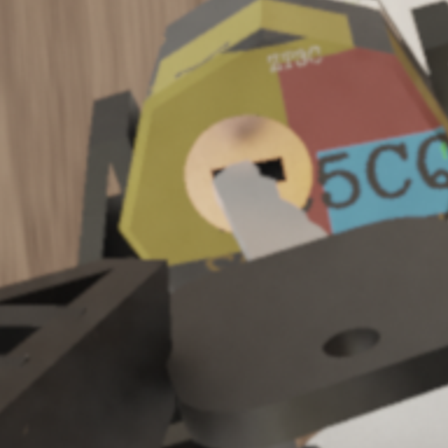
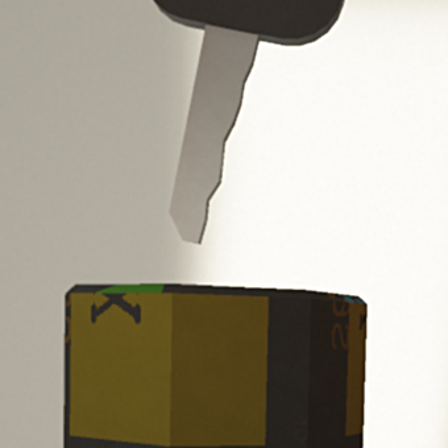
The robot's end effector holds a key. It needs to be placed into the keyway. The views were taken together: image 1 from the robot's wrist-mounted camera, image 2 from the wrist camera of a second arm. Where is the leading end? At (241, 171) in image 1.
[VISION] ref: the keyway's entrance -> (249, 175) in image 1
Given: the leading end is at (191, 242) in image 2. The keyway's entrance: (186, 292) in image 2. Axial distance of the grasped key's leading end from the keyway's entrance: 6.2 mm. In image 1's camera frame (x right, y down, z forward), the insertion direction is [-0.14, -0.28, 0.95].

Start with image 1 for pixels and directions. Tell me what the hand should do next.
Swing the key's tail end 11 degrees to the left, pivoting on its leading end. Roll it 3 degrees clockwise, as seen from its tail end. Shift the key 0.7 mm to the right and 2.4 mm away from the viewer. Then guide it straight in.

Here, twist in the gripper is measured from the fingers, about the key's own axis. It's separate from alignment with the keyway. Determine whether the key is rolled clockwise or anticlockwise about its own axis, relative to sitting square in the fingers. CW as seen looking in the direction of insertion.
anticlockwise
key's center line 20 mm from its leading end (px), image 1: (284, 241)
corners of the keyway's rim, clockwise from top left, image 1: (210, 169), (282, 155), (287, 181), (215, 194)
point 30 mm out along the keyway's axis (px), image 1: (244, 292)
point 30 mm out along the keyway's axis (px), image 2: (191, 33)
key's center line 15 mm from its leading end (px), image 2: (216, 118)
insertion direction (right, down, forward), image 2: [-0.03, 1.00, 0.06]
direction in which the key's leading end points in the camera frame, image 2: [-0.21, 0.97, 0.10]
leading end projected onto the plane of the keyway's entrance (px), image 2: (190, 293)
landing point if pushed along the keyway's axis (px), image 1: (242, 152)

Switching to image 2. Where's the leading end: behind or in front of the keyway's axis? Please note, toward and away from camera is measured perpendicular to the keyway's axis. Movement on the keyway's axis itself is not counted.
behind

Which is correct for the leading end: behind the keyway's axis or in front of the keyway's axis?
behind

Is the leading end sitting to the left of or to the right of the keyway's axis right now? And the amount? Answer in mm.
0.5 mm right

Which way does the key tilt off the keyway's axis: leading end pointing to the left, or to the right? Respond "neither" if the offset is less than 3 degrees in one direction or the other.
left

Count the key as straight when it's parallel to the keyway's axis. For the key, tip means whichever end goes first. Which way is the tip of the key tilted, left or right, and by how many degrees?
Left, 10 degrees
